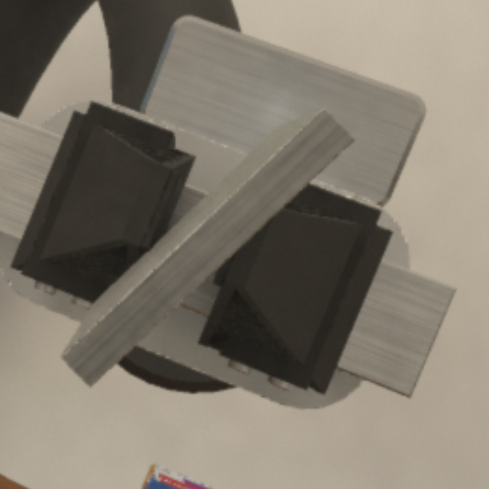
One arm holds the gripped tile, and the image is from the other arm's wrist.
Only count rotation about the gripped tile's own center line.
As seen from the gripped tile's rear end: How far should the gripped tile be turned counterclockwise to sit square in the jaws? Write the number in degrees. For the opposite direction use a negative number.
-24
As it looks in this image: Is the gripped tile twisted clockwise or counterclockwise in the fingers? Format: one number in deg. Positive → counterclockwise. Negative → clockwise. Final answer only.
-24
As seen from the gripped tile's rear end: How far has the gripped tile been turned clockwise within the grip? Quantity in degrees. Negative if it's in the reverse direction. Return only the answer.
-24
